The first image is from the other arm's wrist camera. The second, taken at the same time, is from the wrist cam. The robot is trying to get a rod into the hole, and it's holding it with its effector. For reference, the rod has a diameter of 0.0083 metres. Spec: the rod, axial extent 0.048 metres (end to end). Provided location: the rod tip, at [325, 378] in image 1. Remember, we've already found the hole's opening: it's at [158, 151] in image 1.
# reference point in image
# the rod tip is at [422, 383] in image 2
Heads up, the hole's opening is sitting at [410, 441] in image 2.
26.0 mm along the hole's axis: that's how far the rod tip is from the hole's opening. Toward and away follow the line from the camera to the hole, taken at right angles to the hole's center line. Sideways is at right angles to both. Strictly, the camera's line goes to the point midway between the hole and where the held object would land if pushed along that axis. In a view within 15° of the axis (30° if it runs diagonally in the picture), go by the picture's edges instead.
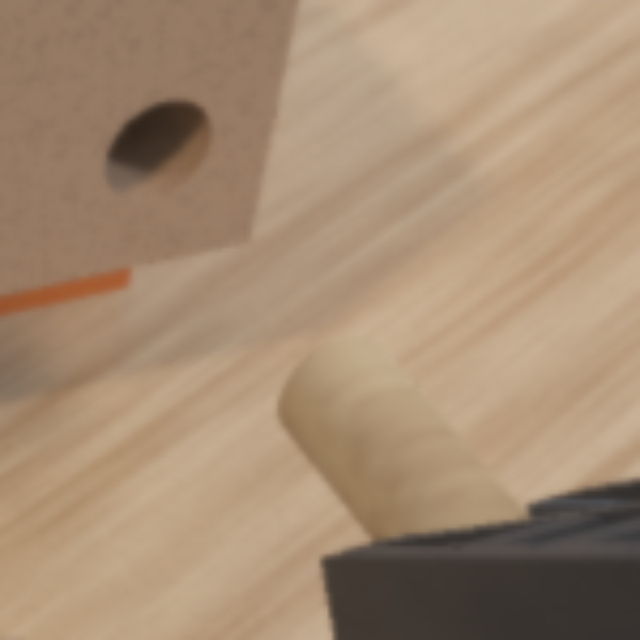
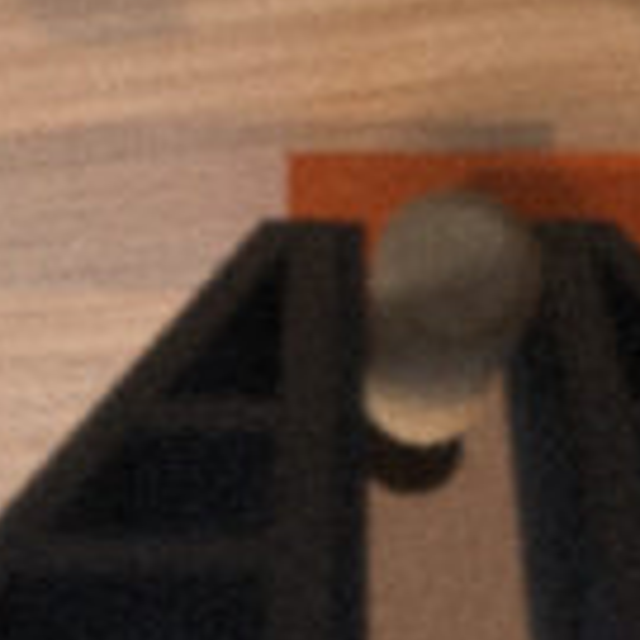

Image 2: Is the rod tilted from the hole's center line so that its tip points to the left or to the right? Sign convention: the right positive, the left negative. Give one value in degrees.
0

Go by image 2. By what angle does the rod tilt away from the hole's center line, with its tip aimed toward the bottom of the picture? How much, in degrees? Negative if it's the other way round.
-2

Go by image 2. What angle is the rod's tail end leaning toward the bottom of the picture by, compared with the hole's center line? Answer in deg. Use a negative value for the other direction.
+2
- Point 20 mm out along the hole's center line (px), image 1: [287, 317]
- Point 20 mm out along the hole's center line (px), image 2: [417, 404]
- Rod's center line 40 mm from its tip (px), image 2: [450, 293]
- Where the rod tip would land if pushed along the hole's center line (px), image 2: [413, 434]
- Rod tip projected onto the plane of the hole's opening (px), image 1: [154, 158]
